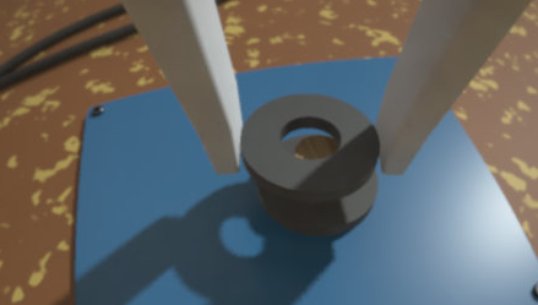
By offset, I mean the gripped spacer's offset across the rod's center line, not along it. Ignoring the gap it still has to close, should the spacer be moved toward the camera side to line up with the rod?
No
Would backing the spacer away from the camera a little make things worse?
No
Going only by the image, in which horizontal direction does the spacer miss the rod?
Leftward
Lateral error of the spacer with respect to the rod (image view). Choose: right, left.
Left
